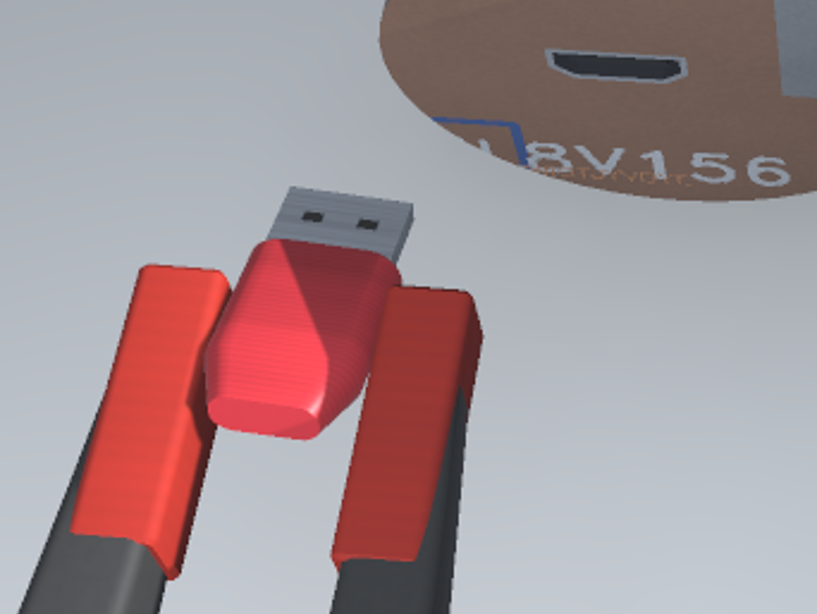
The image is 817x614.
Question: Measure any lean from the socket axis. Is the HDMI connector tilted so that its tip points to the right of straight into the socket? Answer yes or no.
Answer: yes
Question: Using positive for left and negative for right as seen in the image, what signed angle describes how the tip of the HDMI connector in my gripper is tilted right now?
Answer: -6.9°
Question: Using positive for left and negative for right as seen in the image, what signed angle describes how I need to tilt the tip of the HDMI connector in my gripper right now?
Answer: 6.9°
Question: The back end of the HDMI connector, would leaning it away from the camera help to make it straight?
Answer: Yes
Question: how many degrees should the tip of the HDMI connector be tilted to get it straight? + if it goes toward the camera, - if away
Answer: +17.8°
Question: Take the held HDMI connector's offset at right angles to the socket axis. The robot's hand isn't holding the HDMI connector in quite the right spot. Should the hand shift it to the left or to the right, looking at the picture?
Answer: It should shift it to the right.
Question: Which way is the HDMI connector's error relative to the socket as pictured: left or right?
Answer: Left
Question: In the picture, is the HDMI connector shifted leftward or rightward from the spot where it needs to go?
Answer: It's shifted leftward.
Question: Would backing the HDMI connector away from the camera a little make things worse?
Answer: Yes
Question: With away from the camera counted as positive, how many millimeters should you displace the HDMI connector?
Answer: -15.6 mm
